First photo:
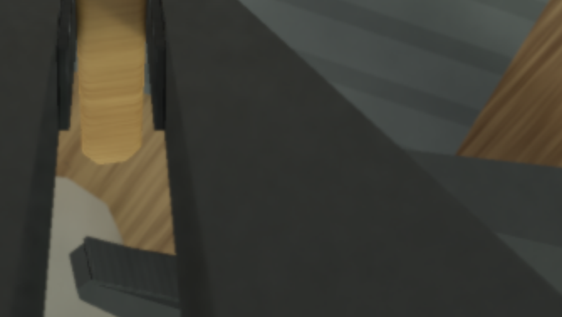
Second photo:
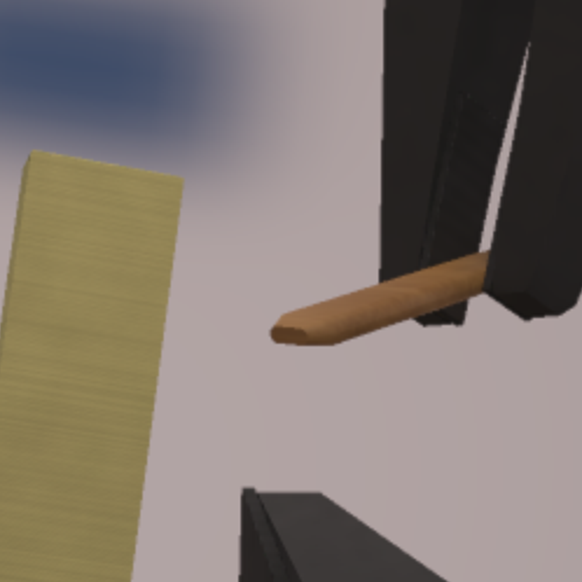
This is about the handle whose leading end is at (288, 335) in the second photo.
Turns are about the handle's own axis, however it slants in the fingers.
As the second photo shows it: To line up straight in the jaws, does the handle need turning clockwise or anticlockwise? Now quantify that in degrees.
anticlockwise, 8°
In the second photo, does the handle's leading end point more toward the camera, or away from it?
toward
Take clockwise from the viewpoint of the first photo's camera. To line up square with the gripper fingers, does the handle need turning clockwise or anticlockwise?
clockwise
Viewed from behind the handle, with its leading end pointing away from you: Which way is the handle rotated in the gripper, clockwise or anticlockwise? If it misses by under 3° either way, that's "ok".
anticlockwise
